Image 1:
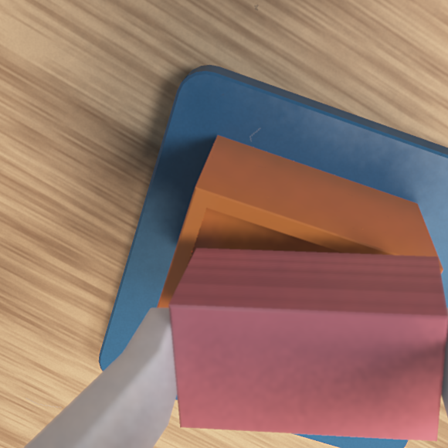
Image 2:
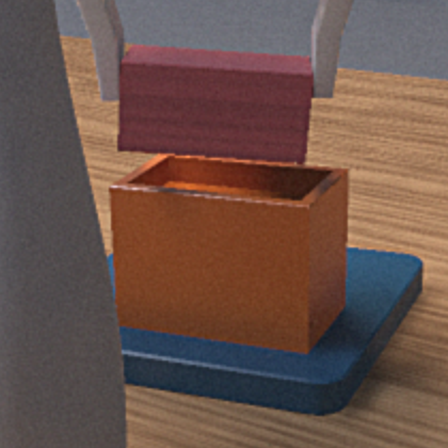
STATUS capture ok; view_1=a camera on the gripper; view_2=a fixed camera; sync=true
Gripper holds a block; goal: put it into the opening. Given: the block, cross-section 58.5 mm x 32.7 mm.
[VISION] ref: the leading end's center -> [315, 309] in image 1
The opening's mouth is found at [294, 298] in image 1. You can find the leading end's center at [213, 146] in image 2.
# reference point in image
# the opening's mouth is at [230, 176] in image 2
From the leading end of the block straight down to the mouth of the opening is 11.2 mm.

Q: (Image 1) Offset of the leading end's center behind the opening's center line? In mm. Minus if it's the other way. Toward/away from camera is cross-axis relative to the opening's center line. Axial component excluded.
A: -2.9
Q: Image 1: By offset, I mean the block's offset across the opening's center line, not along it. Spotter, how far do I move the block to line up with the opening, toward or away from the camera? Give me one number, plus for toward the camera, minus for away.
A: -2.9 mm
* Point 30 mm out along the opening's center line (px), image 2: [229, 85]
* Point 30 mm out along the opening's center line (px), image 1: [292, 360]
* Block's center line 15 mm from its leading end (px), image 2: [216, 99]
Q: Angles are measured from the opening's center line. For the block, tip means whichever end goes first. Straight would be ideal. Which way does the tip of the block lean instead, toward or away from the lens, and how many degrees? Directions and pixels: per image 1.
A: Toward the lens, 3°
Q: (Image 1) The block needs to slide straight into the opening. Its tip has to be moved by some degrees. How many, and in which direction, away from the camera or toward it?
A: 3 degrees, away from the camera.
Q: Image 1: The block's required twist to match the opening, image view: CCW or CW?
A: CW
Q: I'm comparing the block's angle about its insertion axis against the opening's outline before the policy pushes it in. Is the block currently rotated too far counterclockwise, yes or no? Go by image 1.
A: Yes.
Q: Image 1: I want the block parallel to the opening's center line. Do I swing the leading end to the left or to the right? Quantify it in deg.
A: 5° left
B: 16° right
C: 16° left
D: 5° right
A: A
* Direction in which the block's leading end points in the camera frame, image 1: [0.08, -0.41, 0.91]
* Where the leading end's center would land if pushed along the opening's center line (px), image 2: [213, 179]
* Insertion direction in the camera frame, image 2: [0.03, 0.90, 0.43]
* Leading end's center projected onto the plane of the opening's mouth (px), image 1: [315, 288]
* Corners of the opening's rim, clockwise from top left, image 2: [126, 183], [168, 155], [333, 170], [301, 200]
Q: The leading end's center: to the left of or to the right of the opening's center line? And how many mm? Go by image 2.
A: 5.5 mm left
